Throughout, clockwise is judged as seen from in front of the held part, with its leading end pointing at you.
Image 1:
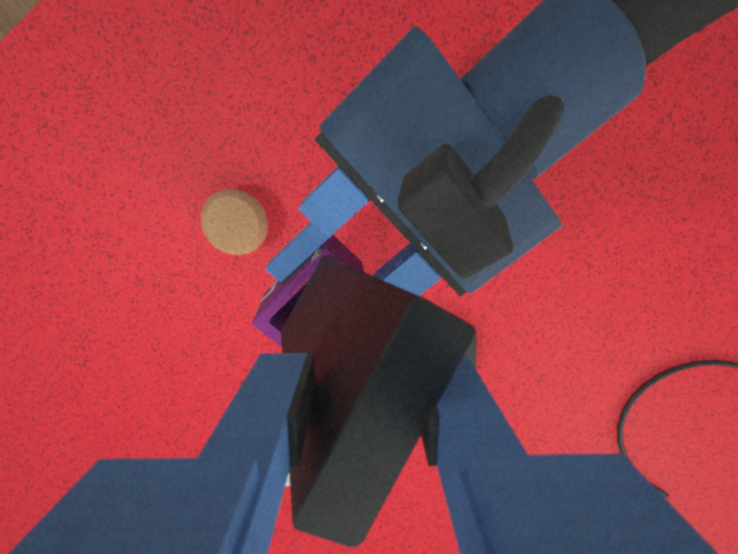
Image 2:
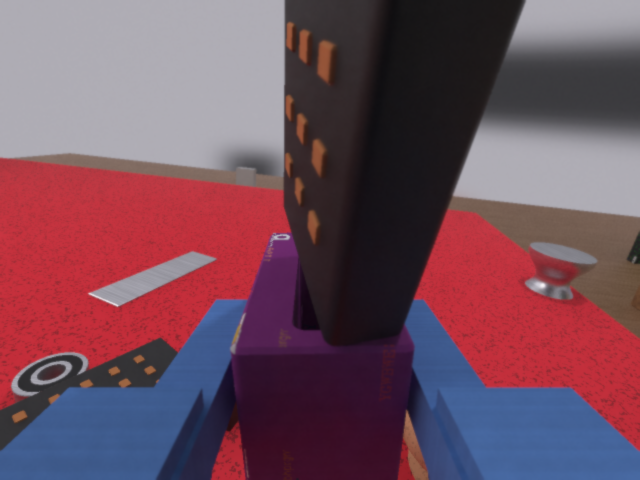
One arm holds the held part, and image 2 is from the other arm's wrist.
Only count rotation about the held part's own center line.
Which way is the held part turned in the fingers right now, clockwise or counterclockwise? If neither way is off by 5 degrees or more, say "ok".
counterclockwise
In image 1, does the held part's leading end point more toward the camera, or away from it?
away
